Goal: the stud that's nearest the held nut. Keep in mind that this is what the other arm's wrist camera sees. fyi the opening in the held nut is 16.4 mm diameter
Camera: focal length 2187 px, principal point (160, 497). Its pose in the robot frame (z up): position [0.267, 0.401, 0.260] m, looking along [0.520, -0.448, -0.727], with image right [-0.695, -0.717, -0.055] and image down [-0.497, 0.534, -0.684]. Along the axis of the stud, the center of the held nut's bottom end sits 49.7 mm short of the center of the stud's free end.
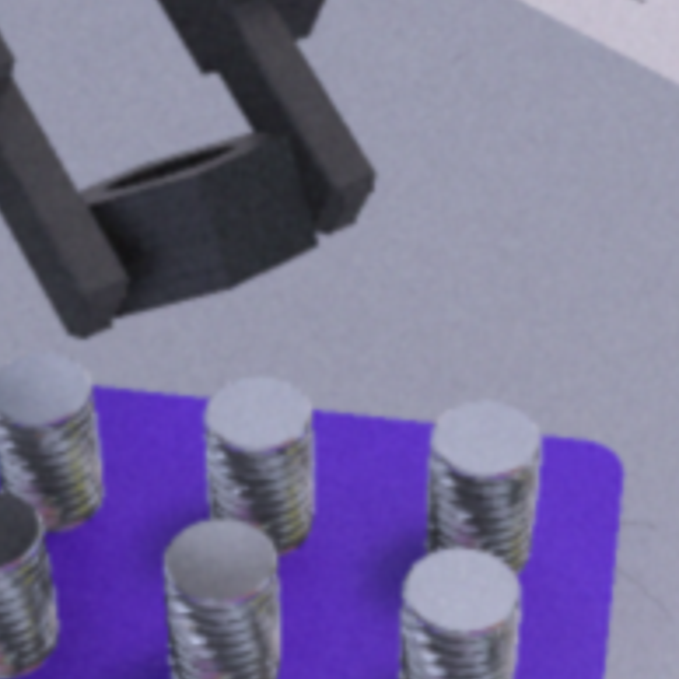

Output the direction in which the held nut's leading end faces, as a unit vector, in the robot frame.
[-0.54, 0.16, -0.82]
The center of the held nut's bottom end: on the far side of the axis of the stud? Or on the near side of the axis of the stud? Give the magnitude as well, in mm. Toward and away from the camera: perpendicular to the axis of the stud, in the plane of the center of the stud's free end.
0.9 mm to the far side
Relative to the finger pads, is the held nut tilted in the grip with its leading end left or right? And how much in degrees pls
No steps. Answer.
1 degree left
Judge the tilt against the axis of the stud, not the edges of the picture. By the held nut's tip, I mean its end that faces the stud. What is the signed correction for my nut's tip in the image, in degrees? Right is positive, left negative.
-14°
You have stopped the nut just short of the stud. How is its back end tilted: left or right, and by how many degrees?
Left, 14°
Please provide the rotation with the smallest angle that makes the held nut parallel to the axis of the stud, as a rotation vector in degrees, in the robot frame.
[-10, -33, 0]
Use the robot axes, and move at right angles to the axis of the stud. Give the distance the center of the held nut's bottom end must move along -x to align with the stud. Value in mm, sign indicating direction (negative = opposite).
0.7
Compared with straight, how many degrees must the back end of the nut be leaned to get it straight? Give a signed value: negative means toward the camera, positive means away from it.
-32°
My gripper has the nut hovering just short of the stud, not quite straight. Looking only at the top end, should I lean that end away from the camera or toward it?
Toward the camera.
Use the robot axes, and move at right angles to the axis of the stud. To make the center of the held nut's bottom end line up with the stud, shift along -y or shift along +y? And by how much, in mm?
0.5 mm +y
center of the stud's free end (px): (220, 558)
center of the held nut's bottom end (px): (204, 277)
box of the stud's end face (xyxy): [166, 519, 273, 599]
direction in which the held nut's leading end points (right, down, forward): [0.31, 0.92, 0.25]
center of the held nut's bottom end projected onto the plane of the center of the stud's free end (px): (219, 554)
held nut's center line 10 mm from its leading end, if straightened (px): (200, 211)
